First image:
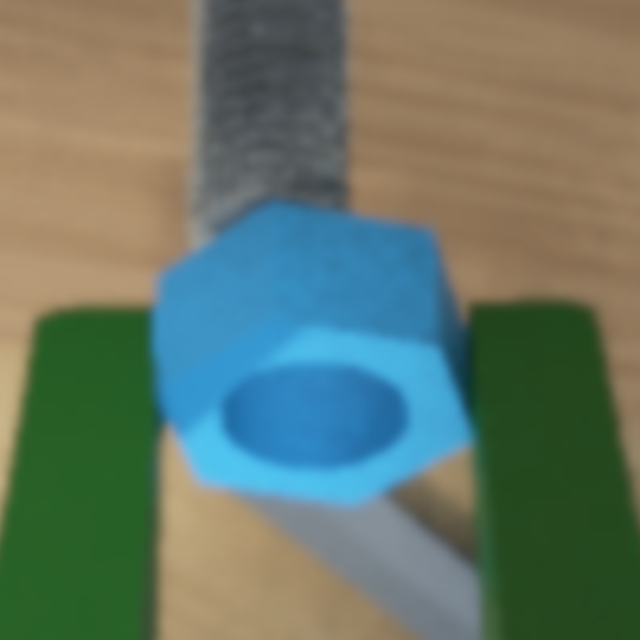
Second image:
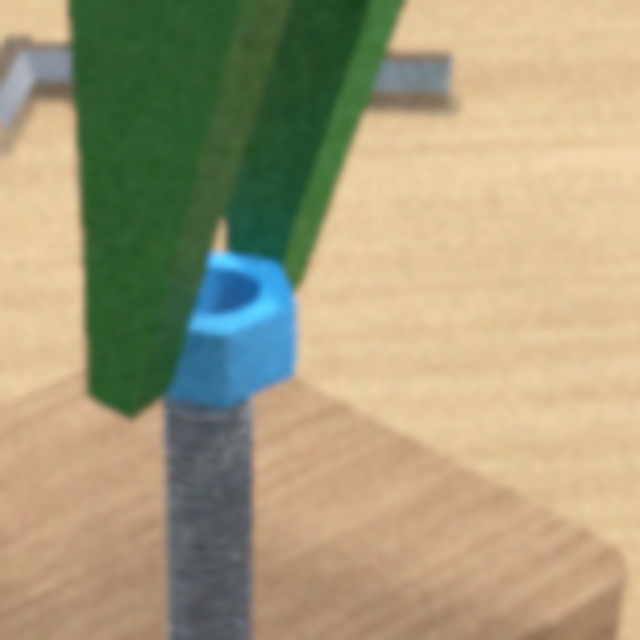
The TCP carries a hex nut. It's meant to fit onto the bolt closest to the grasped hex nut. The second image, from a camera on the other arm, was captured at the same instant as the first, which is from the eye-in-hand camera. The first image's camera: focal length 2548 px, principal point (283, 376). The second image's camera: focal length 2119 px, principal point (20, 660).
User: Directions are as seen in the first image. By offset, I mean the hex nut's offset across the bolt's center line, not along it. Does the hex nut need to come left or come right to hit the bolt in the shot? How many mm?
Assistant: Left, 2.0 mm
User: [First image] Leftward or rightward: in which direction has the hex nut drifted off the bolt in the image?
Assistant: Rightward
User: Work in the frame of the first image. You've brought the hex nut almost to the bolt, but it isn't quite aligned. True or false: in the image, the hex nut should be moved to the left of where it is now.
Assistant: True
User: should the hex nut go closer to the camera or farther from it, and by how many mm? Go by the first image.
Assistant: farther from the camera, 1.5 mm
